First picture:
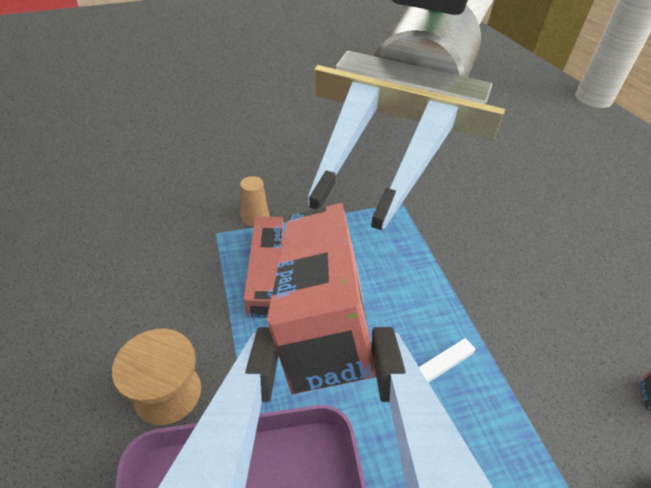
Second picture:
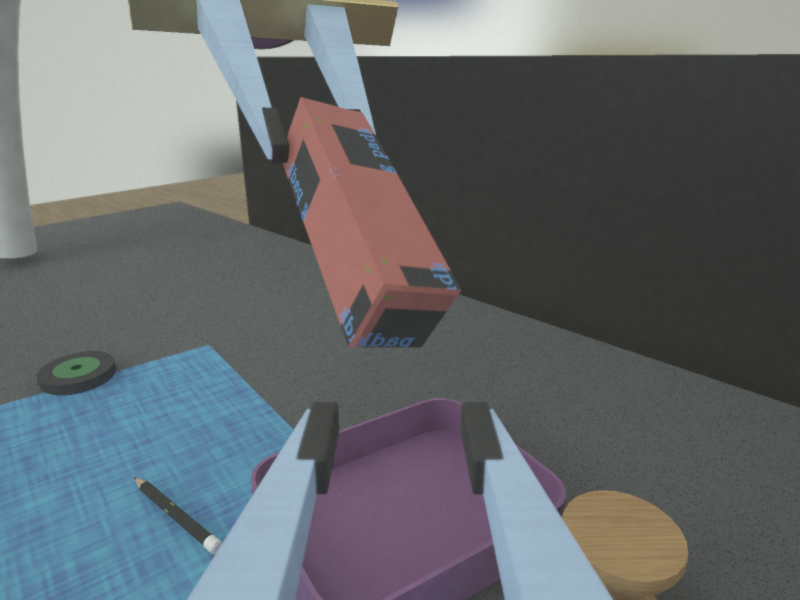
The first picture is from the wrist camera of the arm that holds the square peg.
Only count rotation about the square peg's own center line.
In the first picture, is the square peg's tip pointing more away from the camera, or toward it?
Away

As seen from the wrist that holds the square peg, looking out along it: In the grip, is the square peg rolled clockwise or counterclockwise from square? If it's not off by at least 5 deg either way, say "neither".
Counterclockwise

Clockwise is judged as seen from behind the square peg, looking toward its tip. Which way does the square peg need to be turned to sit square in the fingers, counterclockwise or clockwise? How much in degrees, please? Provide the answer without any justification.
Clockwise, 14 deg

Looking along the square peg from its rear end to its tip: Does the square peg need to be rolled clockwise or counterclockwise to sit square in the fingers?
Clockwise

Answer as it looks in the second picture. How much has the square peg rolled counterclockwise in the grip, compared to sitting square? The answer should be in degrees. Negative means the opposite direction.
-14
